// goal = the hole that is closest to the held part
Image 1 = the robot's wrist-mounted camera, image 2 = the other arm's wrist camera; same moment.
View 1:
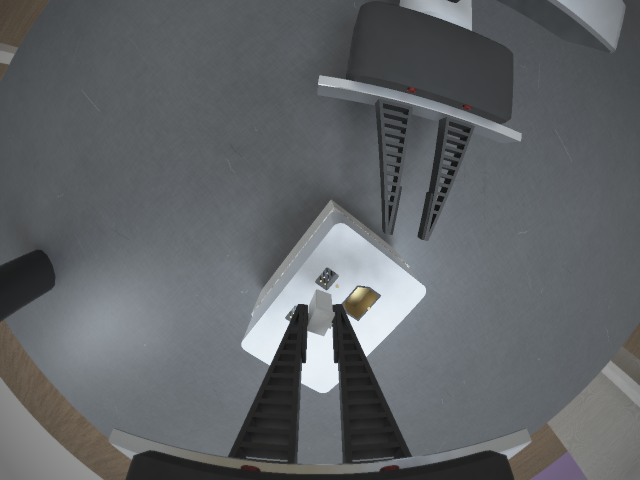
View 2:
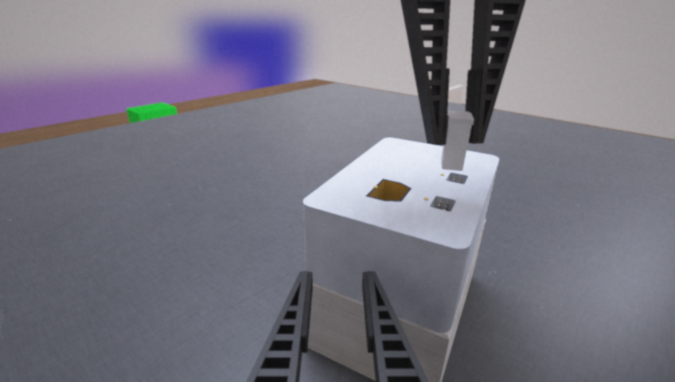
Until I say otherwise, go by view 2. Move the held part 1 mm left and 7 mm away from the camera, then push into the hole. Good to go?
No. That move goes the wrong way. Twist the held part 15° clockwise, as seen from its back end. Move the held part 1 mm left and 7 mm toward the camera. Then slide it straight in.
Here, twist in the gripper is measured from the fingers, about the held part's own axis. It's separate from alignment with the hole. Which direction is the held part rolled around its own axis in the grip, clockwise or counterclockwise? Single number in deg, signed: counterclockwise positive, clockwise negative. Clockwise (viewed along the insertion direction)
-22
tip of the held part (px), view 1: [319, 300]
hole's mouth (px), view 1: [326, 279]
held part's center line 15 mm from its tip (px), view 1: [320, 315]
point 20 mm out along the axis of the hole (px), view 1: [328, 294]
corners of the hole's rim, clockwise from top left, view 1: [326, 266], [339, 275], [326, 290], [314, 282]
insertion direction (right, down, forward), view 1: [-0.01, -0.25, 0.97]
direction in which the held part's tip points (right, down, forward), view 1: [0.00, -0.26, 0.97]
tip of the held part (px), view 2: [451, 165]
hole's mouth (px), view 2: [443, 203]
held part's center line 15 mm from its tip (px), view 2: [457, 131]
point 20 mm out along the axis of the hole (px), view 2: [450, 159]
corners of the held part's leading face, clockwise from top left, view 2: [440, 159], [460, 161], [462, 171], [441, 169]
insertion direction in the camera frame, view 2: [-0.01, 0.89, 0.46]
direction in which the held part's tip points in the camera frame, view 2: [-0.01, 0.89, 0.45]
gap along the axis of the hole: 15 mm
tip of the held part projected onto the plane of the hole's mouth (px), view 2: [445, 196]
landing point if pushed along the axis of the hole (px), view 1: [319, 288]
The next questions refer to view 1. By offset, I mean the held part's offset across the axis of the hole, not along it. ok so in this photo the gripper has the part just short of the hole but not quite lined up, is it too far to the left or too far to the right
too far to the left
